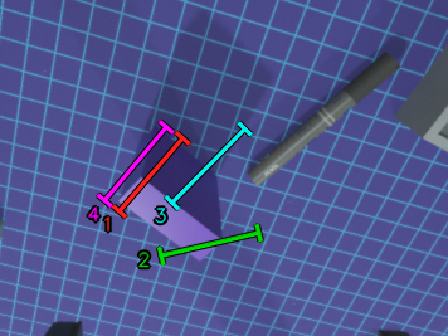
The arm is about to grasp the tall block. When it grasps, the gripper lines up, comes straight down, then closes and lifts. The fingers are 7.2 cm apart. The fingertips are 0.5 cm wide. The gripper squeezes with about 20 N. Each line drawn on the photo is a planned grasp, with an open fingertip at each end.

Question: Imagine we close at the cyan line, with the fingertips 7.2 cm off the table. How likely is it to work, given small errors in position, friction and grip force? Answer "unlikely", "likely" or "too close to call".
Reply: unlikely
